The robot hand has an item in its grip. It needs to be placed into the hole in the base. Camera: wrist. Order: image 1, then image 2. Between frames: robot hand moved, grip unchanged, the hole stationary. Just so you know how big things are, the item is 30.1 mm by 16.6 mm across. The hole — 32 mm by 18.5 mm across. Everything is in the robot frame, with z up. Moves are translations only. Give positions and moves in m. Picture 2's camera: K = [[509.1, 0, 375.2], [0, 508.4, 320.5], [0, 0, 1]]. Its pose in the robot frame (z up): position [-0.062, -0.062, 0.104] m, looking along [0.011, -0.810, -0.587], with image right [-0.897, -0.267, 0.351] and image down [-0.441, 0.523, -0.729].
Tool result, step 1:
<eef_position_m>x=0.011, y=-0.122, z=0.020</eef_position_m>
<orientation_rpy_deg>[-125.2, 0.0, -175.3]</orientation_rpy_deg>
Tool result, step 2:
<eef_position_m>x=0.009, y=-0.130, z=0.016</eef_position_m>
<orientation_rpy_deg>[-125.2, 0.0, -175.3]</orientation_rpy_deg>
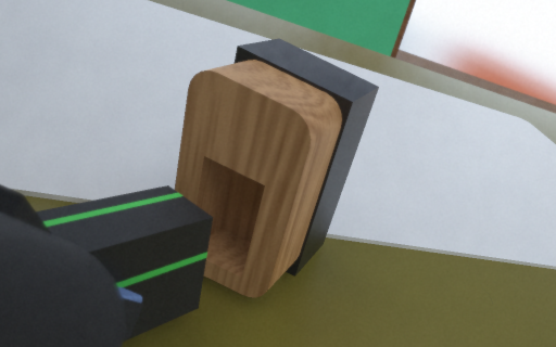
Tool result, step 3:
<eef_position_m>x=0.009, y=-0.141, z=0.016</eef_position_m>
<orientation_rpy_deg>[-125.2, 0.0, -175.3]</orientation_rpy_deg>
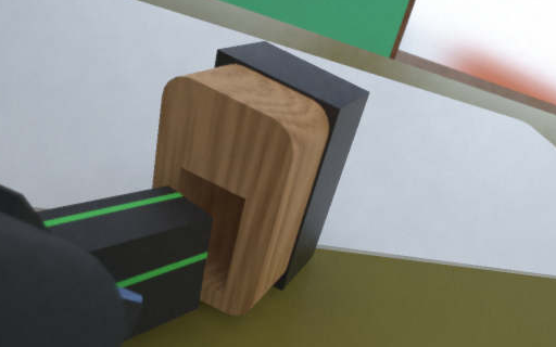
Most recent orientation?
[-125.2, 0.0, -175.3]

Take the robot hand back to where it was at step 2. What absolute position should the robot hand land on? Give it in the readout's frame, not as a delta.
x=0.009, y=-0.130, z=0.016

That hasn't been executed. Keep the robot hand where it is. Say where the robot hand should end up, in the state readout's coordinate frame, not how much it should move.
x=0.009, y=-0.141, z=0.016
